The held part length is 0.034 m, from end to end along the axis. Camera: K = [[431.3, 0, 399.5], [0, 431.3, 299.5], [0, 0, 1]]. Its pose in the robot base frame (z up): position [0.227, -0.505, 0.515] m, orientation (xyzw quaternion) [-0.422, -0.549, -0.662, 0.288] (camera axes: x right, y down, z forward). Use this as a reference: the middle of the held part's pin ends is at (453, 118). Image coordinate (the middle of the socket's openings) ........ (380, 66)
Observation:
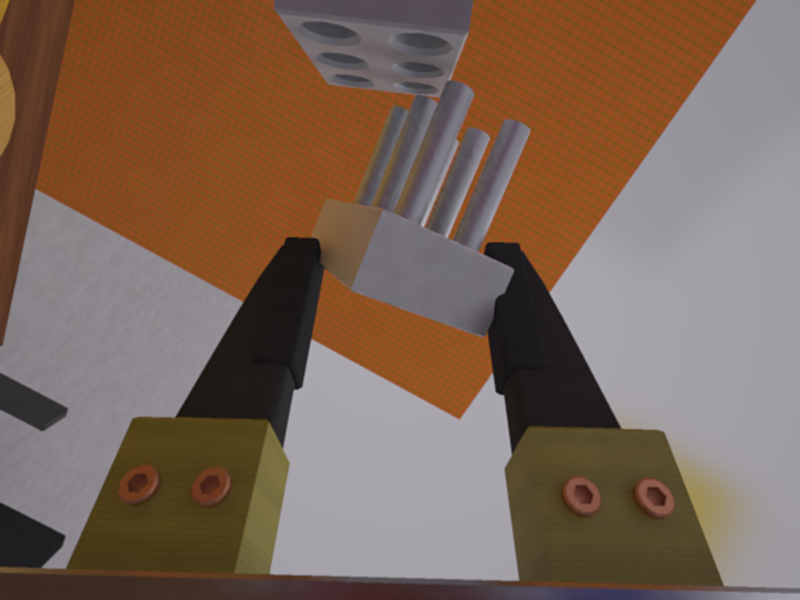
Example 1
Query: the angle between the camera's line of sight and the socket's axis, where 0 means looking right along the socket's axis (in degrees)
76

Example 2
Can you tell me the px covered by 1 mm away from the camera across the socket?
1.9

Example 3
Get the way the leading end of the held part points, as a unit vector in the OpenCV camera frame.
[0.38, -0.92, -0.10]

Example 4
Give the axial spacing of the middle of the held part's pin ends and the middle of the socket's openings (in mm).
5

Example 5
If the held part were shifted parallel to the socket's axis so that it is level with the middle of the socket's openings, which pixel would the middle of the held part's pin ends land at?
(456, 91)

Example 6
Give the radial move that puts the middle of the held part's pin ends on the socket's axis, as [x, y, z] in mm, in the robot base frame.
[4.8, -11.6, -11.7]

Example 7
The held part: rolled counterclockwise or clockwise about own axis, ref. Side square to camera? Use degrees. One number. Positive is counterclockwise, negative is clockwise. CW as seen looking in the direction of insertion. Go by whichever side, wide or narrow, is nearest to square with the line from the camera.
-23

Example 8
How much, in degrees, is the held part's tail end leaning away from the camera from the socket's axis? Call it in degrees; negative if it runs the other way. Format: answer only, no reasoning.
-8

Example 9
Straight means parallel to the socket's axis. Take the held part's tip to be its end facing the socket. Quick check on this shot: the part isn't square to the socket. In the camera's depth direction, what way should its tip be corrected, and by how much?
Toward the camera, 8°

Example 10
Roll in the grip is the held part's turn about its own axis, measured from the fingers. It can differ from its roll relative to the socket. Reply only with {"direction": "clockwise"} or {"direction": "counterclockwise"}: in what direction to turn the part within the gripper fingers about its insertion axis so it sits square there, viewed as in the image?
{"direction": "counterclockwise"}

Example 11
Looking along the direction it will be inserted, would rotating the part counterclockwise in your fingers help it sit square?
Yes

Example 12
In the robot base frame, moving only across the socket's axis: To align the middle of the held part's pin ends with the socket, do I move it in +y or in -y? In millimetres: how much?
12 mm -y

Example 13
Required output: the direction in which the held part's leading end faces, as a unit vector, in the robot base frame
[-0.98, 0.15, -0.11]

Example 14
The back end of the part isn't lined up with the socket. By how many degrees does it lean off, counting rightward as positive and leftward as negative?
-16°

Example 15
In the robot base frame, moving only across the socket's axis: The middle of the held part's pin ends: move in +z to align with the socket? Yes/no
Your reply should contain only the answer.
No

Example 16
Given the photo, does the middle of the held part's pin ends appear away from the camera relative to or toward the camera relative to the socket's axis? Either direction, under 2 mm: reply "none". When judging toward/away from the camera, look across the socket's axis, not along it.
Away

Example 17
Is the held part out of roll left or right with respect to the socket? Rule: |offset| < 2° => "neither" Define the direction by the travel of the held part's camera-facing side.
Right

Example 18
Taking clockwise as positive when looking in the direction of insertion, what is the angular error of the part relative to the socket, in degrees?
22°
